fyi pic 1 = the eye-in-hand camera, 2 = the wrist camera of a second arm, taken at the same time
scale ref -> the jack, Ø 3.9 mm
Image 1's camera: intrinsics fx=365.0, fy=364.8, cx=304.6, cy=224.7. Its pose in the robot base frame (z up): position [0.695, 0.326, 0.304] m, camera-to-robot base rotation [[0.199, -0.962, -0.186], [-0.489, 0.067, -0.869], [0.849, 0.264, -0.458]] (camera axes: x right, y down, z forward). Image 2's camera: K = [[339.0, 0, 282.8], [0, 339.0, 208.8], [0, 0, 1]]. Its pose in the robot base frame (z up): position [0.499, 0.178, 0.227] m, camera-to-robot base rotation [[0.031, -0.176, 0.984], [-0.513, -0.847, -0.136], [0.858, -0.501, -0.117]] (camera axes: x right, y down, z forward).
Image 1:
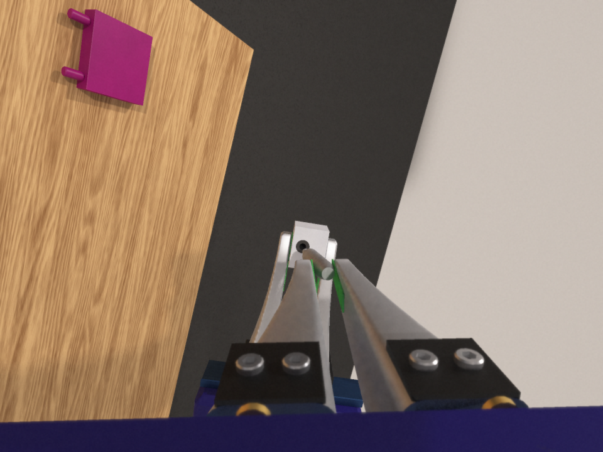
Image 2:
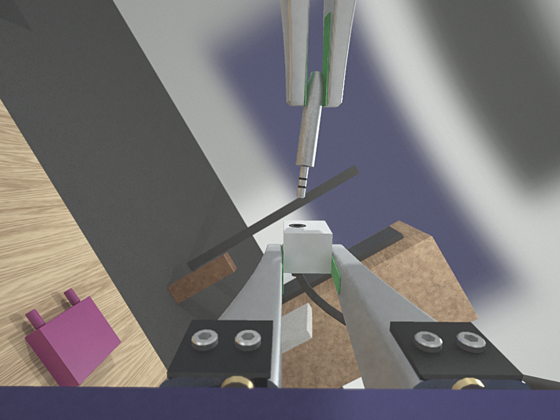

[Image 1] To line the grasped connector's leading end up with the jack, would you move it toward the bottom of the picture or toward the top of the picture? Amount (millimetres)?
0.4 mm down

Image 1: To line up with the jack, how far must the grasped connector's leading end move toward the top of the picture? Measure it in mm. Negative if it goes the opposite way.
-0.4

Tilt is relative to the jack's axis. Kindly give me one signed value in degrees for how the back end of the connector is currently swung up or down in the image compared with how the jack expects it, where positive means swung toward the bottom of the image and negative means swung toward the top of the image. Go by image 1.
-6°

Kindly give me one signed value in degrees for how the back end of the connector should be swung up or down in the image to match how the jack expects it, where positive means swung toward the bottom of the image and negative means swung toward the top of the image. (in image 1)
+6°

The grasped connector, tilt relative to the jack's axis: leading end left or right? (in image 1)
Left

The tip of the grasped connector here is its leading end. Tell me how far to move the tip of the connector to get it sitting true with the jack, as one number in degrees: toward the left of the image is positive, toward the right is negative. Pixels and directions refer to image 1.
-8°

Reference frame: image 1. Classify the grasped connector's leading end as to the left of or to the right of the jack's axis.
Right

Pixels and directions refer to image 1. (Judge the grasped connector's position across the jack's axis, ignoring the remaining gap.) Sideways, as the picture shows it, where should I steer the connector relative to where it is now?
Further left
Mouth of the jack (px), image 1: (302, 246)
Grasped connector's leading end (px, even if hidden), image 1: (305, 251)
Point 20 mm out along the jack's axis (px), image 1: (303, 256)
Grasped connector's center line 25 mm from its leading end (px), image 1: (314, 260)
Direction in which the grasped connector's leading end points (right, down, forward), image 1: [-0.16, -0.09, 0.98]
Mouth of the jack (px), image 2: (297, 225)
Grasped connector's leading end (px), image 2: (300, 197)
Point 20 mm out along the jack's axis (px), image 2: (298, 180)
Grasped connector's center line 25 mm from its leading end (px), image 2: (308, 140)
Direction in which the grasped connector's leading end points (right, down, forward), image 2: [-0.13, 0.99, 0.05]
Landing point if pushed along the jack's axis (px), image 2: (299, 225)
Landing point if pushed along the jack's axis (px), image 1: (304, 245)
